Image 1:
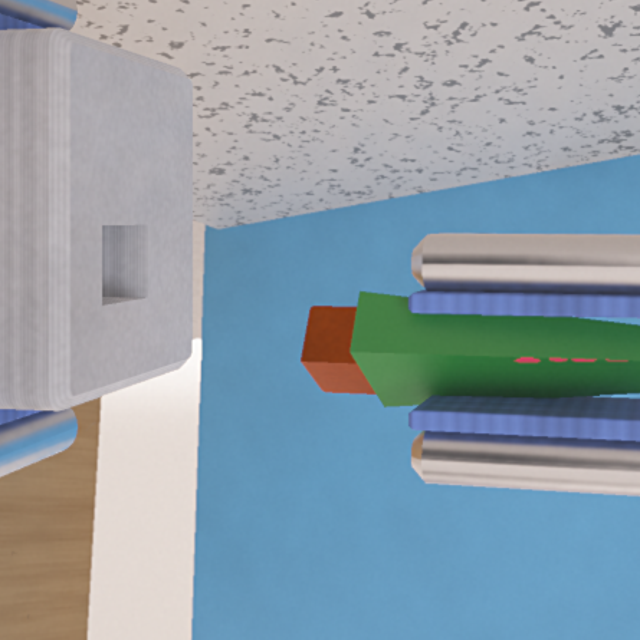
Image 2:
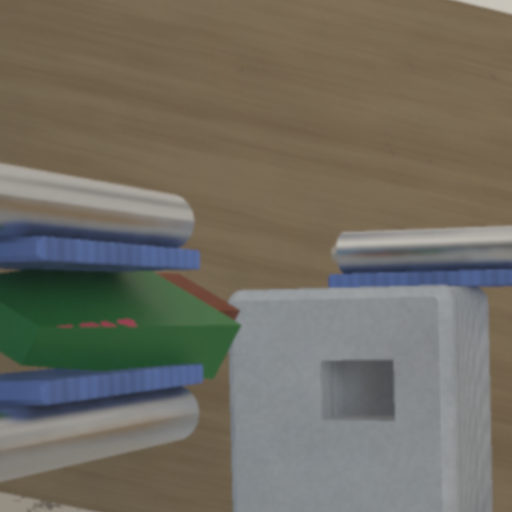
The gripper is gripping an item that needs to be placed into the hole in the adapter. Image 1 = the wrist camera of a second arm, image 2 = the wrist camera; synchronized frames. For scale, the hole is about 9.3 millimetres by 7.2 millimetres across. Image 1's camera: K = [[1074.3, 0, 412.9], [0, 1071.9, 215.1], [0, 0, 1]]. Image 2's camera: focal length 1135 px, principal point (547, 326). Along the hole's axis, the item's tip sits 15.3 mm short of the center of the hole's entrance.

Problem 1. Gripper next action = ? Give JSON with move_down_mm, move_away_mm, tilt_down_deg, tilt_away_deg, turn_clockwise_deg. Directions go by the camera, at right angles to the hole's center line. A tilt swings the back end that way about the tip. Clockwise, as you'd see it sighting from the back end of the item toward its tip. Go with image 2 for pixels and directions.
{"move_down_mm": 10.2, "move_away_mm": -10.8, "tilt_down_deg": 0, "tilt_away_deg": 2, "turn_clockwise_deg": -30}
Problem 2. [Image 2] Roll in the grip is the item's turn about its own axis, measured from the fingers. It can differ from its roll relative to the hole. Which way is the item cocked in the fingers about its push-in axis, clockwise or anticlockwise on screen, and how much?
clockwise, 30.3°
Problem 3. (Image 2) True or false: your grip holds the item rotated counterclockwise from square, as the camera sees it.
False
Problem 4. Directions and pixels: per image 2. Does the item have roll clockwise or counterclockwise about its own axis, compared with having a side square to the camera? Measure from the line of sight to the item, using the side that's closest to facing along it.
Clockwise
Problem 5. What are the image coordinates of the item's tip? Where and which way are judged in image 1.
(315, 349)
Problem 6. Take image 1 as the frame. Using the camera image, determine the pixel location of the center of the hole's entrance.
(125, 263)
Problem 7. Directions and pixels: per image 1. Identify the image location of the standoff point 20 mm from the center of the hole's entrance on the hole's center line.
(330, 265)
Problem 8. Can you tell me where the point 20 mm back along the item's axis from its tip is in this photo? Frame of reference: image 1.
(510, 355)
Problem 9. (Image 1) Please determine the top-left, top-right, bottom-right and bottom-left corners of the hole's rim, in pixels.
(102, 225), (147, 224), (147, 297), (102, 305)
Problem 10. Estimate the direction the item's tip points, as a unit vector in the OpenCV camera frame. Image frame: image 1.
[-0.97, 0.00, 0.23]
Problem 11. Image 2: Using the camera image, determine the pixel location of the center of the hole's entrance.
(357, 390)
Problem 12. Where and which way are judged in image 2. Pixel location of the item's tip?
(198, 316)
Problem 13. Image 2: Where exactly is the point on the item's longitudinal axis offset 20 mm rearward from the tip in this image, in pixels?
(89, 319)
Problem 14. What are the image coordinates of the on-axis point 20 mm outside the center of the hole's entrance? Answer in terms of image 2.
(279, 405)
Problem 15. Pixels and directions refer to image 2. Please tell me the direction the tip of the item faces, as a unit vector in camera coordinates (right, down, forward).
[0.19, -0.02, 0.98]
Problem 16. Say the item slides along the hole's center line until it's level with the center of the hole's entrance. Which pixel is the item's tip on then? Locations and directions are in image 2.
(266, 314)
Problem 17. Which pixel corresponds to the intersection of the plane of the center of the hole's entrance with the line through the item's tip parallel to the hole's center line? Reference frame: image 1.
(175, 346)
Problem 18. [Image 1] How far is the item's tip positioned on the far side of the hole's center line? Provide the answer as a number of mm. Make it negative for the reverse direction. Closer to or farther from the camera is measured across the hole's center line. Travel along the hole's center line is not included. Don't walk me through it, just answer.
12
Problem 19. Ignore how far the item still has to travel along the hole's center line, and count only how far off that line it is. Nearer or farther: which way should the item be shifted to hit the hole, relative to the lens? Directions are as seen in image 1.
Nearer
